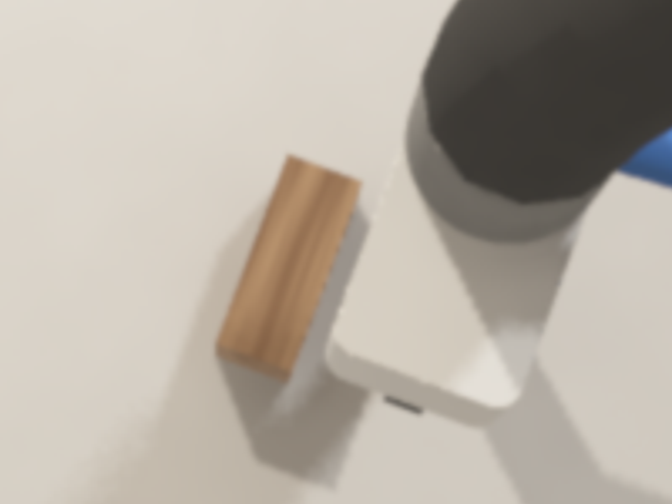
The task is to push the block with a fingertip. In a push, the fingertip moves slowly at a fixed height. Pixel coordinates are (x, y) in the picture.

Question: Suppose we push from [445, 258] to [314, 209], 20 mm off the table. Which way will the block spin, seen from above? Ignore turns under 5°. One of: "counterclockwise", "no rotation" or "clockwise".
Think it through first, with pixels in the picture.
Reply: In the picture, it goes mostly left.
The center of mass is at [288, 270].
The push's line passes above the center of mass.
Pushing left, above the center of mass, turns it counterclockwise.
Answer: counterclockwise
